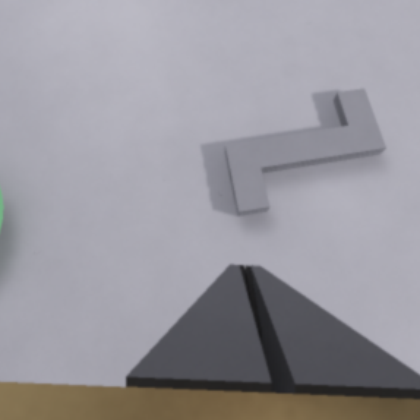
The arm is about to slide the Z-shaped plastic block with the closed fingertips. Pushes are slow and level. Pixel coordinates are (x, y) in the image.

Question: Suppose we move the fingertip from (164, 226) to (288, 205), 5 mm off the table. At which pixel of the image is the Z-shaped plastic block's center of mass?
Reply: (303, 149)

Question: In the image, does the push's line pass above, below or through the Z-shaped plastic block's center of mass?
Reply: Below it

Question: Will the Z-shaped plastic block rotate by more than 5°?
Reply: Yes.
